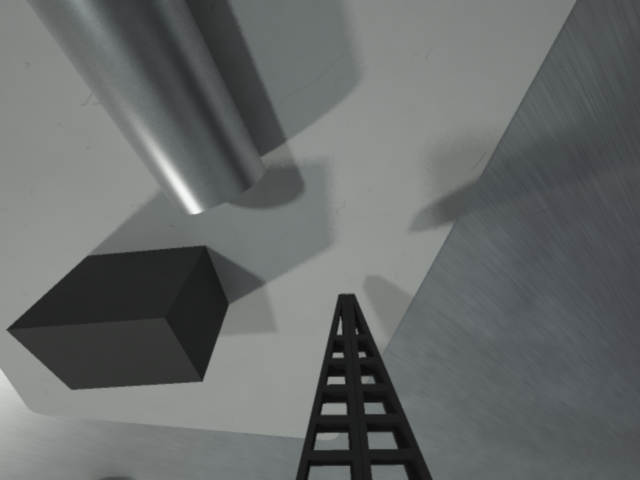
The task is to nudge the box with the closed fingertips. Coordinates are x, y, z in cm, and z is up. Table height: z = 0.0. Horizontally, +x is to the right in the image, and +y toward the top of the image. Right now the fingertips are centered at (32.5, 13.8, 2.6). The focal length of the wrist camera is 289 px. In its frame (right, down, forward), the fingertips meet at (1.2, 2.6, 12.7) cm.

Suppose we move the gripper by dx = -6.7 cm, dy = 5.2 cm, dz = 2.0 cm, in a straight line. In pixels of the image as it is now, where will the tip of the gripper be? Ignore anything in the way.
(122, 221)

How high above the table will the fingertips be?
4.7 cm

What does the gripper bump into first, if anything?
Nothing

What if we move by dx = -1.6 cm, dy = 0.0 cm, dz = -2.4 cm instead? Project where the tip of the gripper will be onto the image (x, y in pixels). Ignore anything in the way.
(310, 265)

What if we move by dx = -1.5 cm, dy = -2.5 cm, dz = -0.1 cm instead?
(312, 334)

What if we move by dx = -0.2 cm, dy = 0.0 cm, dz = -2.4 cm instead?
(338, 265)
